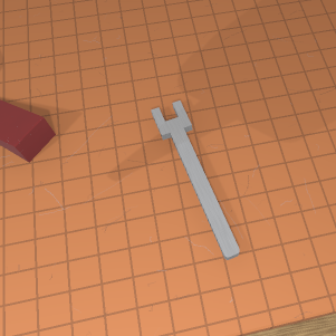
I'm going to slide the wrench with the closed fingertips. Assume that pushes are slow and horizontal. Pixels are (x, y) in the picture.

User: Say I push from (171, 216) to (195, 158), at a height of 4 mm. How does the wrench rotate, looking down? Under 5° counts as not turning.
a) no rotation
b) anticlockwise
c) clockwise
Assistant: a
